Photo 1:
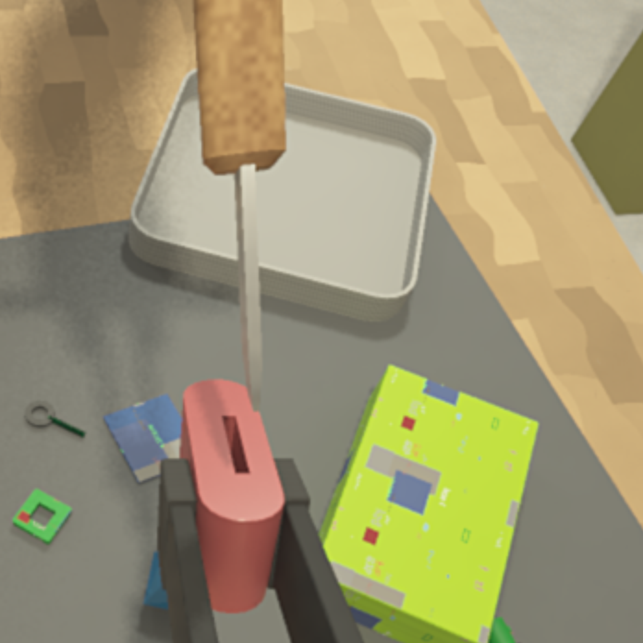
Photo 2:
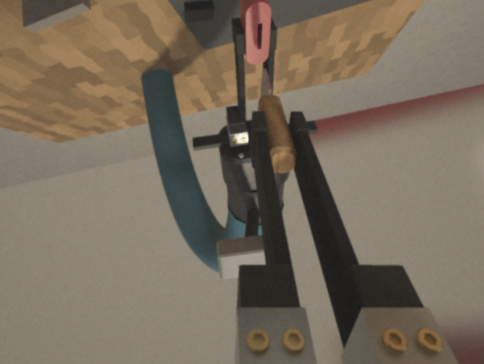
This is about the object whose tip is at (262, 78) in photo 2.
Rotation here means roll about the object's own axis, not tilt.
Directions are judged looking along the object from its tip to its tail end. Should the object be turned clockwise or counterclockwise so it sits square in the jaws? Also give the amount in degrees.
0 deg

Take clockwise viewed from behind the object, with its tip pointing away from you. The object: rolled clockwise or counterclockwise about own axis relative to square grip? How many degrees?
0 deg
